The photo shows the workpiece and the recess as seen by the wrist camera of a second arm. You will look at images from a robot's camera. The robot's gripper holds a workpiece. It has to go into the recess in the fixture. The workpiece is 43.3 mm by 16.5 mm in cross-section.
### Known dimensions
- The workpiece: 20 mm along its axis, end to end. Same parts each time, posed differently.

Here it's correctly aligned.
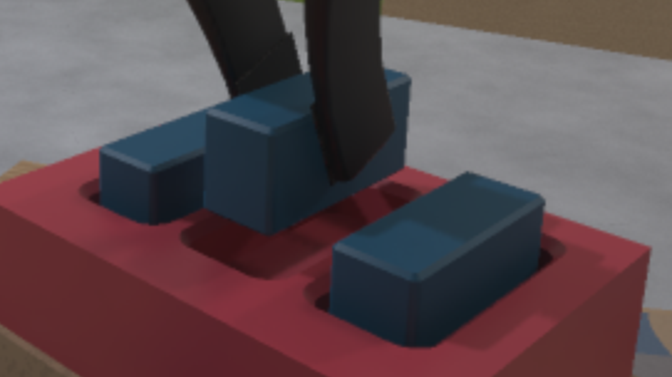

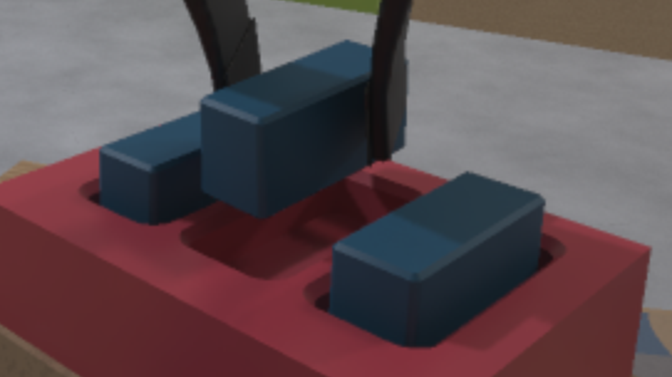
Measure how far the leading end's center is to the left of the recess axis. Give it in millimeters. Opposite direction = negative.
0
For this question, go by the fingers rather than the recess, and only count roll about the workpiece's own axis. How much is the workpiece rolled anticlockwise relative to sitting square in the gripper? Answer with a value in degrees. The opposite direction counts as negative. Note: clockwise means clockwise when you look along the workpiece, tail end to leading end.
-25
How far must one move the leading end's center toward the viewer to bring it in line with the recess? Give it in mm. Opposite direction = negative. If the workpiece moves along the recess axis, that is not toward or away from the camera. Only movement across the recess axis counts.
+7
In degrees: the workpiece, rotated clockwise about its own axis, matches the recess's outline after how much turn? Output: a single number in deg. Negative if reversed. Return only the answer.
-4
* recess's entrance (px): (306, 215)

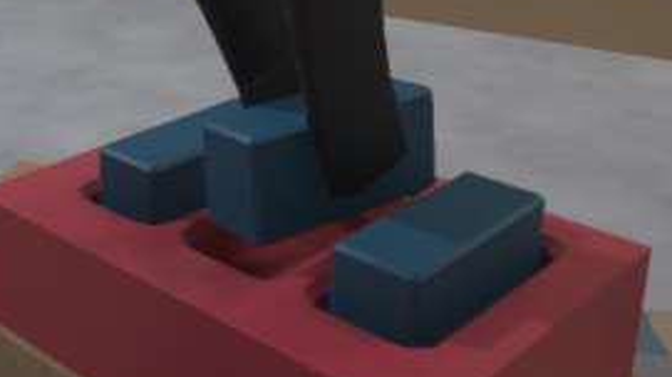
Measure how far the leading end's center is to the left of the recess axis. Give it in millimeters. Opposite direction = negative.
-3
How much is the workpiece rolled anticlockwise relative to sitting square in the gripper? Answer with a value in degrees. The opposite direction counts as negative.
0
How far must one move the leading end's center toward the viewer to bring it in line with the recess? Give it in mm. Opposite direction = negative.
-2
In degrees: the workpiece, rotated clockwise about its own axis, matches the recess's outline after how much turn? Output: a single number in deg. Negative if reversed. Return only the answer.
-13
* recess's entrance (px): (306, 215)

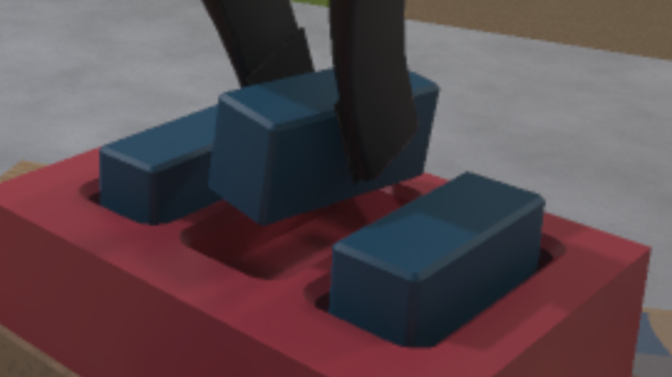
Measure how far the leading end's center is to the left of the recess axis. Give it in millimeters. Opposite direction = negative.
-2
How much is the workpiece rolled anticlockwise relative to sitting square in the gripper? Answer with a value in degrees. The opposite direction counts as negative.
-9
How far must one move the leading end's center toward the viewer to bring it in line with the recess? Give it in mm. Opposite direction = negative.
+3
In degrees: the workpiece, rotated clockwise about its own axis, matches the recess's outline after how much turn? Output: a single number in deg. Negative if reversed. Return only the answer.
-9
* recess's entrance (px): (306, 215)

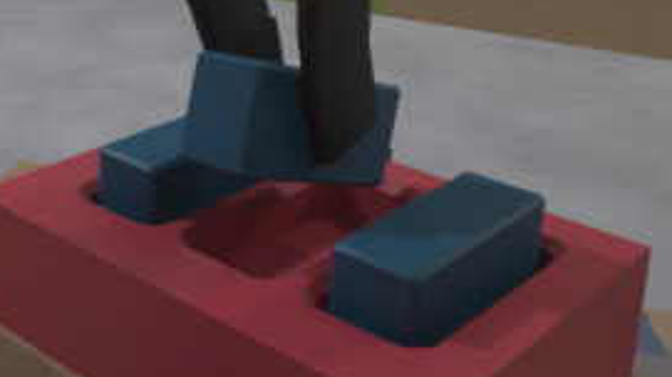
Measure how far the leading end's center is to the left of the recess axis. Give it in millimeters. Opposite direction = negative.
+5
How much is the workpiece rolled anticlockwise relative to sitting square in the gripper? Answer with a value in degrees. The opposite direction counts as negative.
-4
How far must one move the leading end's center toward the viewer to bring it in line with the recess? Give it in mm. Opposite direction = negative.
-3
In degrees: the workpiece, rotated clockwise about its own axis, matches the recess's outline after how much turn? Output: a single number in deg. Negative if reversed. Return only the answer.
-3
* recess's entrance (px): (306, 215)

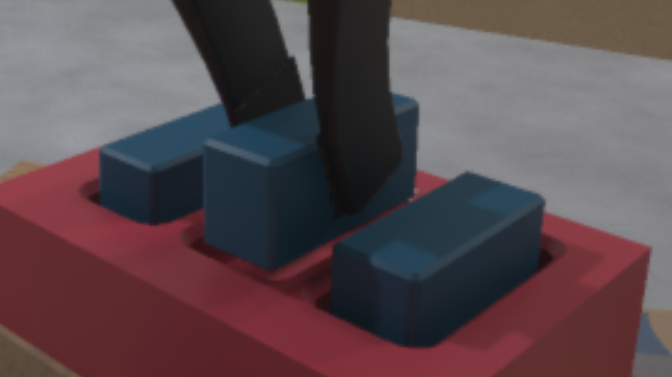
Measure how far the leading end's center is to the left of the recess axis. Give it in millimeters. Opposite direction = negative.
-1
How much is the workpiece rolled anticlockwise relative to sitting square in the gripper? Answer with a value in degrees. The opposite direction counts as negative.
-1
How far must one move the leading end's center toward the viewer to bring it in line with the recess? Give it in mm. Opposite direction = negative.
-9
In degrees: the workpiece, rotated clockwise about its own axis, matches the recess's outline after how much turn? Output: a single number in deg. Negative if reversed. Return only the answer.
-1
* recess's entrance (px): (306, 215)

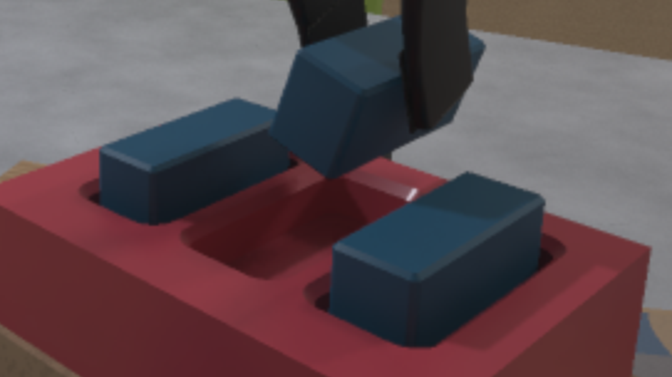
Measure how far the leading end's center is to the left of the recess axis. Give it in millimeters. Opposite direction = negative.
-10
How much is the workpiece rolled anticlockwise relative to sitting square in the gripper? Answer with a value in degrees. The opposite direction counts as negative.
0
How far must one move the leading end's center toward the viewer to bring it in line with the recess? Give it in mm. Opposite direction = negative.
+15
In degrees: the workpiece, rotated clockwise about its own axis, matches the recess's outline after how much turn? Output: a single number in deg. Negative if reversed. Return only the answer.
0
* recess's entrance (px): (306, 215)

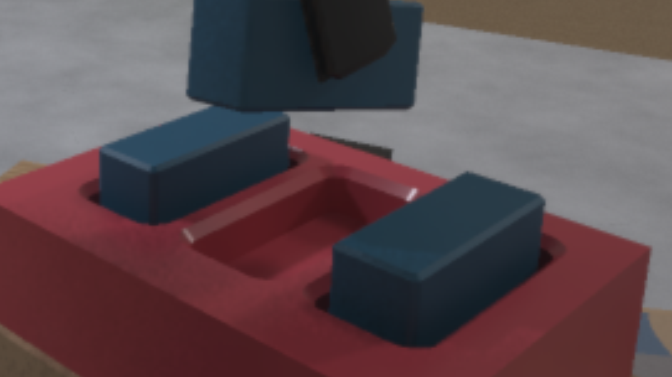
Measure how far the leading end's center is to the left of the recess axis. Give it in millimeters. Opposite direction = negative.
+2
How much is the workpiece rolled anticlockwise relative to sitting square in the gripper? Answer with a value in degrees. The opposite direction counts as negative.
0
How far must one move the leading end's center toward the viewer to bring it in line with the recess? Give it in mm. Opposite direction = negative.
-4
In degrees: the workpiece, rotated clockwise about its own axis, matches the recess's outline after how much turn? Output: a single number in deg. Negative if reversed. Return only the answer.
-10
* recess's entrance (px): (306, 215)
